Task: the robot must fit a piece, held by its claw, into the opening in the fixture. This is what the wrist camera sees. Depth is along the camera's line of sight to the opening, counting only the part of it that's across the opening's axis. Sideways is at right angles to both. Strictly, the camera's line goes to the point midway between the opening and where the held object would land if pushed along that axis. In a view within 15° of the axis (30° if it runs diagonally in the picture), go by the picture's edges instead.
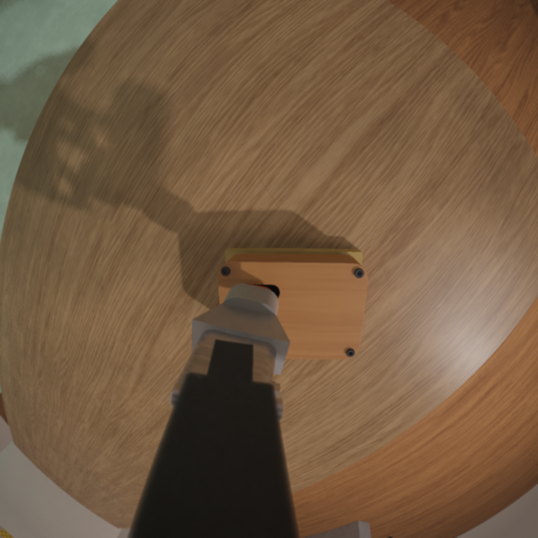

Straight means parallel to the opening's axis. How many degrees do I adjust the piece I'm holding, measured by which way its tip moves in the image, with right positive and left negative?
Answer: 4°
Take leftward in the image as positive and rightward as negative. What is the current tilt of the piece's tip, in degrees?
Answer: 4°
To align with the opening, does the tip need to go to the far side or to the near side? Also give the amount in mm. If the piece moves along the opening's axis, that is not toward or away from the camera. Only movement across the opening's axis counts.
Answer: Far side, 0.7 mm
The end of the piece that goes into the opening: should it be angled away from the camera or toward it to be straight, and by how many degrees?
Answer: Away from the camera, 7°
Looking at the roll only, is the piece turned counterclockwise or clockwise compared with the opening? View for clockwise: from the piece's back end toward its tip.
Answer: Clockwise
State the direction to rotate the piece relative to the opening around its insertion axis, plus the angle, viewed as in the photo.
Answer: counterclockwise, 12°
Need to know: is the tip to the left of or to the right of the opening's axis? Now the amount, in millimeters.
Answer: Left, 3.7 mm
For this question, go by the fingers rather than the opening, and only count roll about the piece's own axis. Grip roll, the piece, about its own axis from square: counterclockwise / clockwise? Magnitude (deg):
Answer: 0°
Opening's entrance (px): (263,292)
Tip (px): (256,290)
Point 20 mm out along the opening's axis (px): (257,305)
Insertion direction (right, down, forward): [0.11, -0.24, 0.96]
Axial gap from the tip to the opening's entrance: 3.5 mm
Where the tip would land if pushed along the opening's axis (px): (257,288)
